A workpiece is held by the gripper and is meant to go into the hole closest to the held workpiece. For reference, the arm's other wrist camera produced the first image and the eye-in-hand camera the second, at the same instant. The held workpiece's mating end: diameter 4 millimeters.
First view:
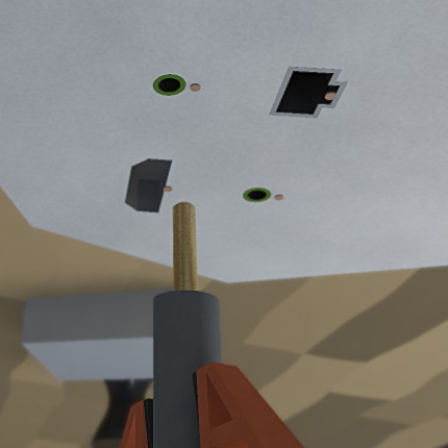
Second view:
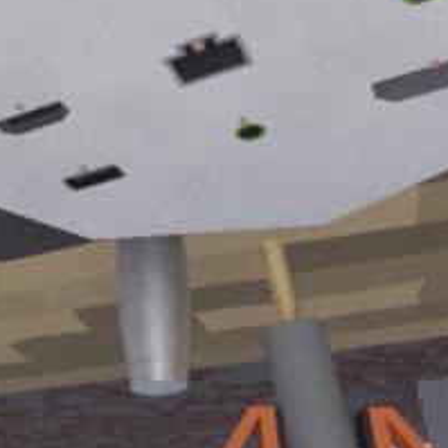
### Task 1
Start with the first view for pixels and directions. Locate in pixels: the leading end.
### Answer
(183, 205)
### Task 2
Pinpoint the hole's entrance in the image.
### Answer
(169, 85)
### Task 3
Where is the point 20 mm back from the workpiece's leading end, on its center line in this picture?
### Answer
(186, 312)
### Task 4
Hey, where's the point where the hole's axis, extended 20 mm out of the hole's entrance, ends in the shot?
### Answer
(169, 169)
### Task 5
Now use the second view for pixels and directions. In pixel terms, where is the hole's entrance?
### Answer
(250, 132)
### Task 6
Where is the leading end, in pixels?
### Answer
(270, 241)
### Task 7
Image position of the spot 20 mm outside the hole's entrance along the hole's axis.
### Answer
(262, 218)
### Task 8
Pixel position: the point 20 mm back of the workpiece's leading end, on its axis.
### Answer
(294, 341)
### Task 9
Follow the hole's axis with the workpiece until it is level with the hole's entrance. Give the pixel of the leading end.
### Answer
(252, 123)
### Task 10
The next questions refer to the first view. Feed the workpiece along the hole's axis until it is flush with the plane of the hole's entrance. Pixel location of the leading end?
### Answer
(182, 90)
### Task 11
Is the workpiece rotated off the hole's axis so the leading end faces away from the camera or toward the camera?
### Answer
Toward
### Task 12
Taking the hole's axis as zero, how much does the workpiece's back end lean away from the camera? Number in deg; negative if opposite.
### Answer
5.3
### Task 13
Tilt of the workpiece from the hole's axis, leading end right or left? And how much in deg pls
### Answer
Left, 0.6°
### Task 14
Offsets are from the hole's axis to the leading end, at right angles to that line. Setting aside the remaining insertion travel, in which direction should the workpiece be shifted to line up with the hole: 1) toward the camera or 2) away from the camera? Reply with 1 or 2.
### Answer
1
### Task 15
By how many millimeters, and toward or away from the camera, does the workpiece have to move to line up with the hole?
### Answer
1.8 mm toward the camera.
